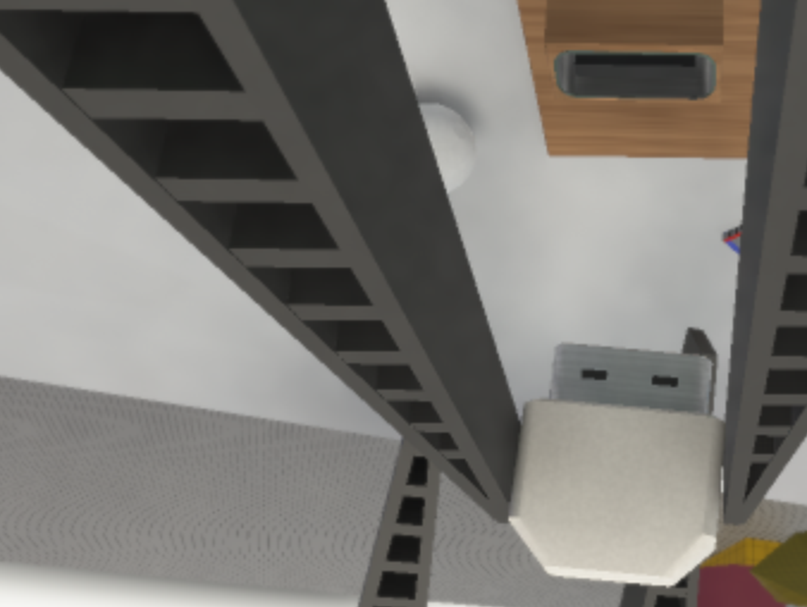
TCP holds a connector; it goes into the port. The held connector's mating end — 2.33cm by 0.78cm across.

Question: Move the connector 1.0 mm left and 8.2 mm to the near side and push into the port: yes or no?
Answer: No. Tilt the connector's rear end 4.7° right and 5.5° to the near side, pivoting on its leading end. Then make that move, and push it straight in.
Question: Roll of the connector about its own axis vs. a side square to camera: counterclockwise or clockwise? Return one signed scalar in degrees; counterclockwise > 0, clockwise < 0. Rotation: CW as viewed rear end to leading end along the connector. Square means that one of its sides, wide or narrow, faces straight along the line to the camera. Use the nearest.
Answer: 5.8
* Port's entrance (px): (635, 75)
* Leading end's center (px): (634, 359)
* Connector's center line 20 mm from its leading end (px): (619, 488)
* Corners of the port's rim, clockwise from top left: (554, 52), (713, 55), (712, 97), (561, 94)
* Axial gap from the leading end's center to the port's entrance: 44.2 mm
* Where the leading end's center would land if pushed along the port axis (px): (640, 115)
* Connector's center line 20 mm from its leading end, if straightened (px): (631, 484)
